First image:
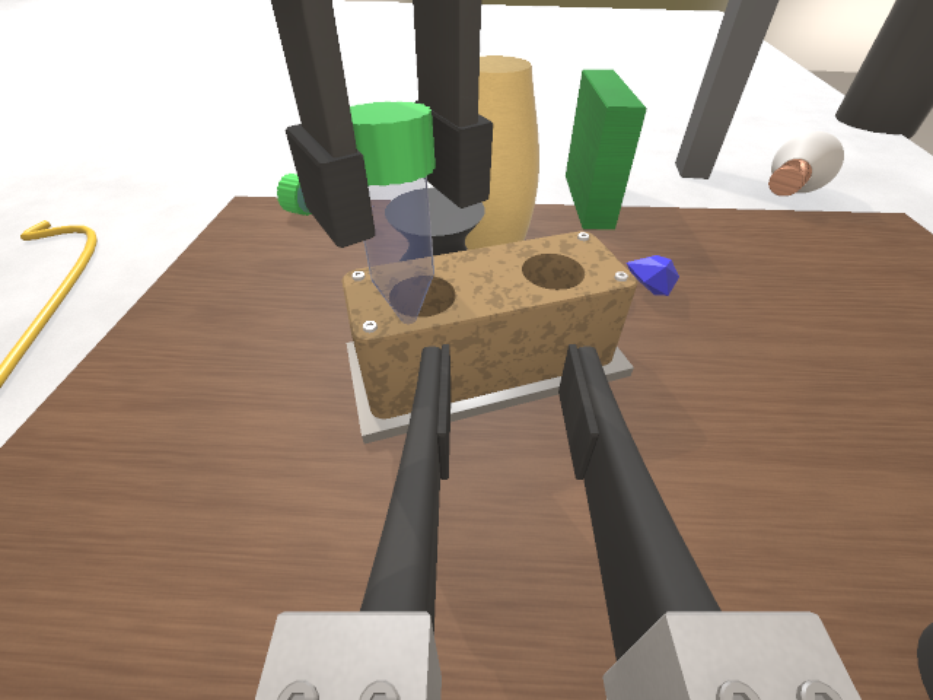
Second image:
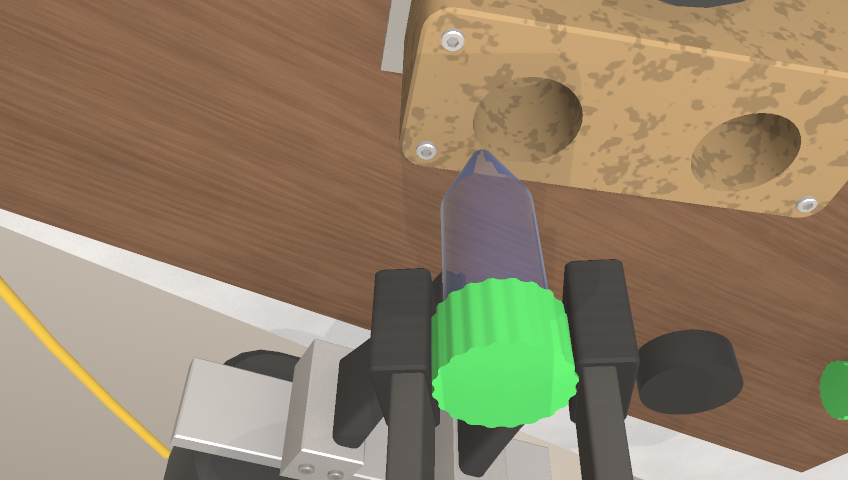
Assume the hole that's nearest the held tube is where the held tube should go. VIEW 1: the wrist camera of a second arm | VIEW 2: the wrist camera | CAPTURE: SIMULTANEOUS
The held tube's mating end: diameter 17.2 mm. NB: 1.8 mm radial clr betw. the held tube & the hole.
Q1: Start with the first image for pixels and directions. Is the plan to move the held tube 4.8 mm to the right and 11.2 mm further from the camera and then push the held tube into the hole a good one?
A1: Not yet. Tilt the held tube's tail end 5 degrees nearer to the camera, pivoting on its tip. Then make that move, and guide it straight in.
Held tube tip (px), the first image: [408, 319]
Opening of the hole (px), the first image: [422, 295]
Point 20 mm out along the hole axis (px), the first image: [417, 238]
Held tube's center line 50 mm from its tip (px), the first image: [384, 136]
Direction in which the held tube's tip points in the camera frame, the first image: [0.03, 0.78, 0.63]
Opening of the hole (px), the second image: [527, 121]
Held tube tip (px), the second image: [481, 158]
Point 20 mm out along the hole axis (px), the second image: [536, 197]
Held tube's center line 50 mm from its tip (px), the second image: [502, 361]
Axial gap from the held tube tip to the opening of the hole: 0.4 mm
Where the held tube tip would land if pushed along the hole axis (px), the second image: [481, 157]
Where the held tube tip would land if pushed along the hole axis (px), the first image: [408, 320]
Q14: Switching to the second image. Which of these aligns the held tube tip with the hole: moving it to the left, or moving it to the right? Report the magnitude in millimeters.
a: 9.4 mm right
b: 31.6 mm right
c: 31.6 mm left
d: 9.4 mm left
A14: a
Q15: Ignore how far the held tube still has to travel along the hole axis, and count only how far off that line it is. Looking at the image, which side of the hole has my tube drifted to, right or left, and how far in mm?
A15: Left, 9.4 mm
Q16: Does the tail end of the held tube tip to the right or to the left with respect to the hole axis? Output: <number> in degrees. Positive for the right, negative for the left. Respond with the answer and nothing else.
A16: +2
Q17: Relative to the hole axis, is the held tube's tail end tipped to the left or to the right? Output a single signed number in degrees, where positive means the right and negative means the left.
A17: +2
